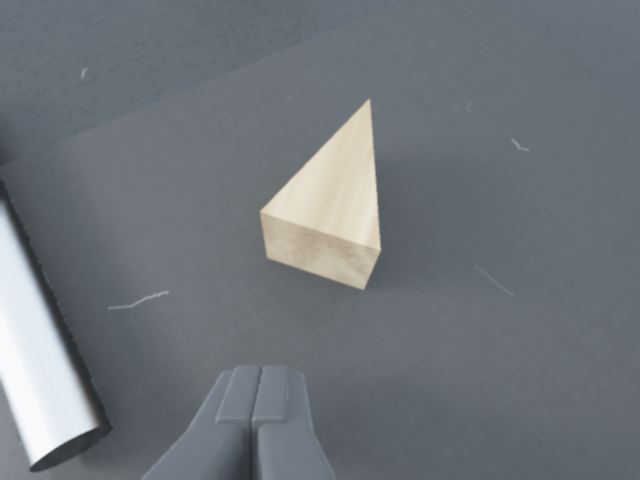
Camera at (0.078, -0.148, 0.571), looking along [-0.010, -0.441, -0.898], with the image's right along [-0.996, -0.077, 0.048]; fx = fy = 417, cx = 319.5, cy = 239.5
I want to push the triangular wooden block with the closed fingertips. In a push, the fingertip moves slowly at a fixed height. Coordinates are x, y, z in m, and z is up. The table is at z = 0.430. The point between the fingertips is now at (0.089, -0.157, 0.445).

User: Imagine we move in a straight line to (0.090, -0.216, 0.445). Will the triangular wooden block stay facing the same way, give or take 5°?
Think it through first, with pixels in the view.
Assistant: The push goes from (262, 406) to (282, 221).
In the view, it goes mostly up.
The center of mass is at (333, 209).
The push's line passes left of the center of mass.
Pushing up, left of the center of mass, turns it clockwise.
Answer: No

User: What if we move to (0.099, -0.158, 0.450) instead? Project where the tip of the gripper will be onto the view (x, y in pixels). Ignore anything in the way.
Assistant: (224, 397)

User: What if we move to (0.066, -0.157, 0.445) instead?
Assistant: (343, 412)
